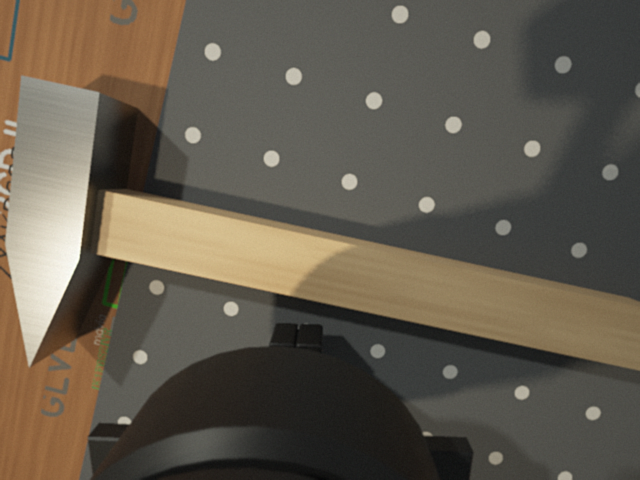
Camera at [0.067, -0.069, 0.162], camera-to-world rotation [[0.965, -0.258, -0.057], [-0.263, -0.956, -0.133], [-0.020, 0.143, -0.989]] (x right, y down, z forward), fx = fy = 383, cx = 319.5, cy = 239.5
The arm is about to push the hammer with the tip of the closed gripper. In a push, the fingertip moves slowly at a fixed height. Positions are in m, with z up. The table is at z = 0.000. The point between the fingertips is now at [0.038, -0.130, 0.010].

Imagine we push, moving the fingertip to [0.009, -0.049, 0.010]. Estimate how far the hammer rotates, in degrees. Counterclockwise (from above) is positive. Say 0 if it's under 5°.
49

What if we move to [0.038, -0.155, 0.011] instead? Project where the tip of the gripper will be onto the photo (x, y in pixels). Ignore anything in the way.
[314, 400]
